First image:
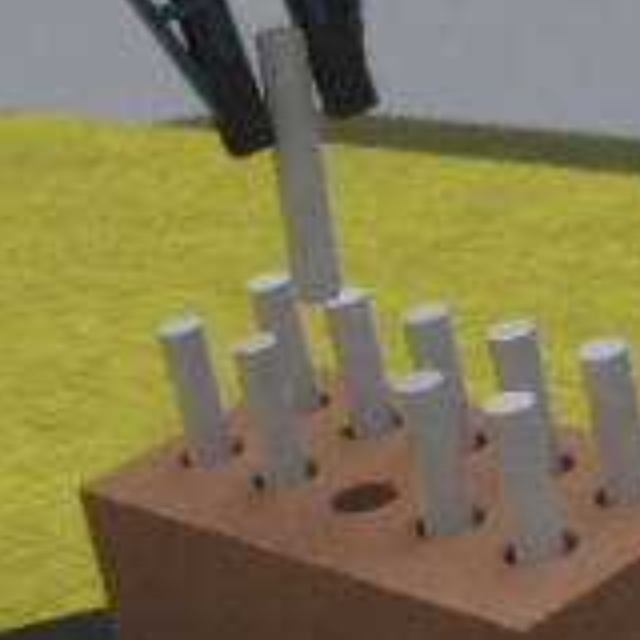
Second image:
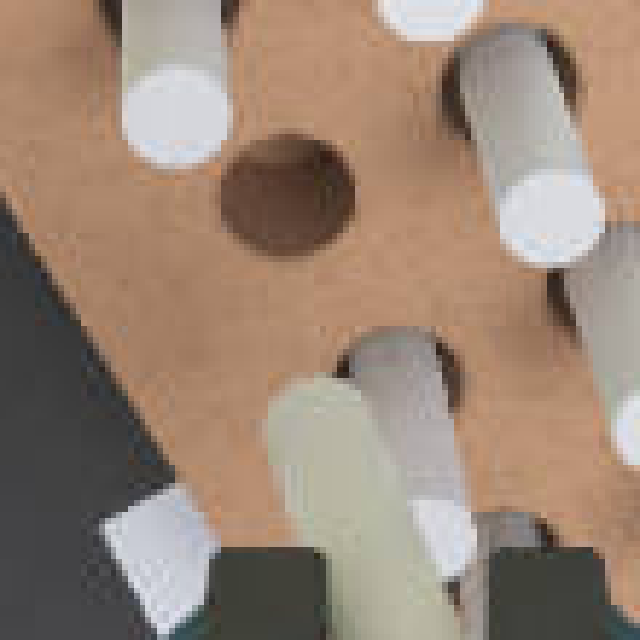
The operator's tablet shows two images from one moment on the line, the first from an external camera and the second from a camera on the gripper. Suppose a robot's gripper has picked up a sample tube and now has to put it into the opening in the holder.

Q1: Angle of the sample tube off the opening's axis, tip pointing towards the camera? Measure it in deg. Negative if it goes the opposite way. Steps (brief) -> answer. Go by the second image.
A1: If it were straight, the sample tube would be seen about 30° from end-on
It's seen about 27° from end-on
Its tail end leans 30 - 27 = 3° towards the camera, so its tip points away from the camera
Answer: -3

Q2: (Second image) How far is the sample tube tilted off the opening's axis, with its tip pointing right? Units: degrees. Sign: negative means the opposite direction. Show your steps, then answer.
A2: Tip at (315, 421)
30 mm back along its center line: (383, 602)
If it were straight, that would be at (343, 632)
The difference has a component of 44.1 px right
At about 14.18 px/mm, that's 44.1 / 14.18 = 3.1 mm
Its tail end leans asin(3.1 / 30) = 6° that way, so its tip points left
Answer: -6
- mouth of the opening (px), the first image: (364, 495)
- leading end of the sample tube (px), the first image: (318, 297)
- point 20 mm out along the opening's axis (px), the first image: (340, 397)
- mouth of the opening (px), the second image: (288, 200)
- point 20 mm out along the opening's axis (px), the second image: (301, 299)
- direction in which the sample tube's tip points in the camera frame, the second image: [-0.19, -0.33, 0.93]
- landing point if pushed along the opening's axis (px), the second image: (288, 208)
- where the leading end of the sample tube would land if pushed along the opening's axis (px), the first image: (365, 497)
